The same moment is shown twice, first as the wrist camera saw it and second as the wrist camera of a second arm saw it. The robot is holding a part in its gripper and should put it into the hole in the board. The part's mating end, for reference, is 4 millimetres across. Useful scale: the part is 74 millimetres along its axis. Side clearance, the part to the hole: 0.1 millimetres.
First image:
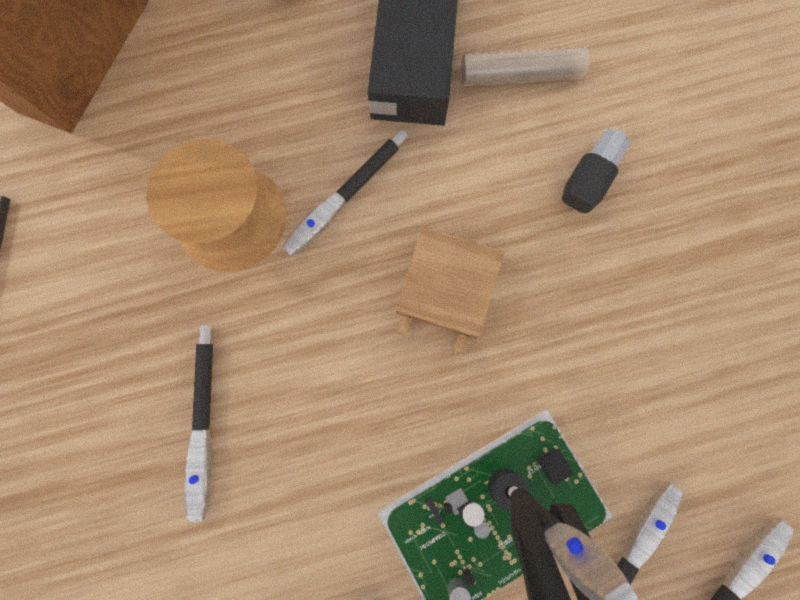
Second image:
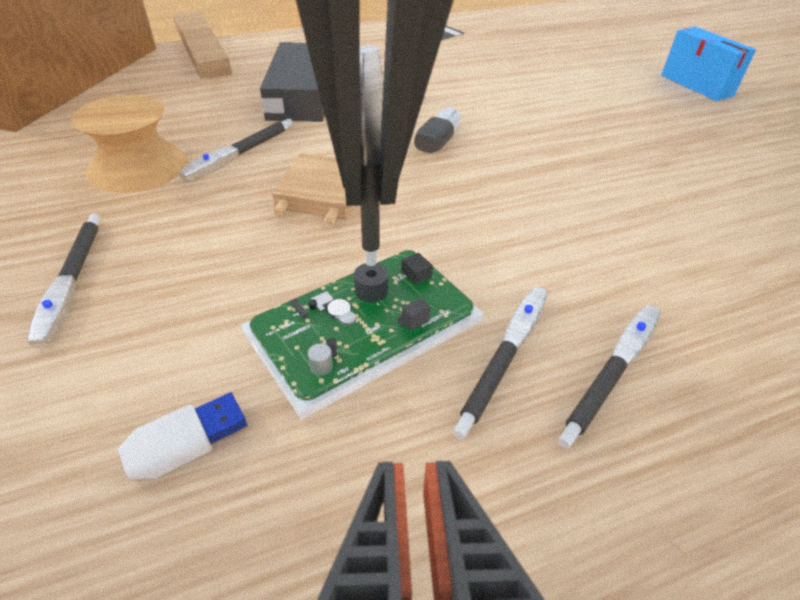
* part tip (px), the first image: (514, 492)
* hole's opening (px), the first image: (510, 492)
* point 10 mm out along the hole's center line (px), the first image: (518, 499)
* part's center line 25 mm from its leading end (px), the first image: (536, 514)
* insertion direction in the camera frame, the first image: [0.00, 0.18, 0.98]
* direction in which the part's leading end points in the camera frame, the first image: [0.00, 0.18, 0.98]
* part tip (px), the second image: (371, 262)
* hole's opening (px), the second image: (371, 273)
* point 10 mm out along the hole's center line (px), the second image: (370, 252)
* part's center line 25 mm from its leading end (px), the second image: (370, 204)
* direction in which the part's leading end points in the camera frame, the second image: [-0.02, 0.71, 0.70]
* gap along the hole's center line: 4.5 mm
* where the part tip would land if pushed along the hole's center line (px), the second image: (371, 271)
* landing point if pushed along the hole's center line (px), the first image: (510, 489)

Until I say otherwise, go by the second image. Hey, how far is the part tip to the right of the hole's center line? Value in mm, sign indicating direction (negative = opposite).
0.0

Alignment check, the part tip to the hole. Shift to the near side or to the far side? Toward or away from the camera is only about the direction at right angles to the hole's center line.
near side

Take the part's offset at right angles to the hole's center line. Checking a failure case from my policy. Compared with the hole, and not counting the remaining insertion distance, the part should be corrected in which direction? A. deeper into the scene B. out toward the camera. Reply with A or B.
B
